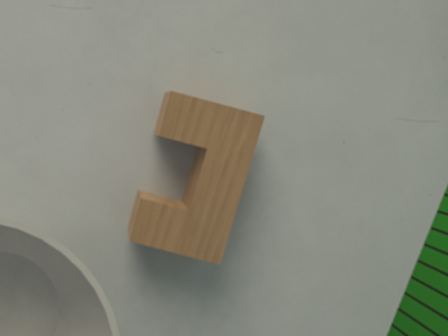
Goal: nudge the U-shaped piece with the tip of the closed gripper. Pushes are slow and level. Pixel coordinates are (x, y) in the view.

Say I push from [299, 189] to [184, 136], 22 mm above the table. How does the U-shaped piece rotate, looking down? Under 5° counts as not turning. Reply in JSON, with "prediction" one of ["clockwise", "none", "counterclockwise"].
{"prediction": "counterclockwise"}
